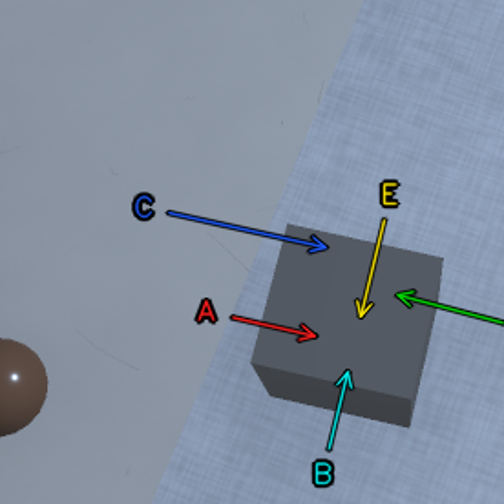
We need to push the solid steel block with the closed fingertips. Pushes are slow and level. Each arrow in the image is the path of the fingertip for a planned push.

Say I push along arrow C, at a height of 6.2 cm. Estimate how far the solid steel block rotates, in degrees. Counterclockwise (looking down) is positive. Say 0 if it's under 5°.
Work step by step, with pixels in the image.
The push goes from (168, 212) to (325, 247).
In the image, it goes mostly right.
The center of mass is at (351, 331). Projected to the push's height, it's at (349, 316).
The push's line passes above the center of mass.
Pushing right, above the center of mass, turns it clockwise.
Answer: -24
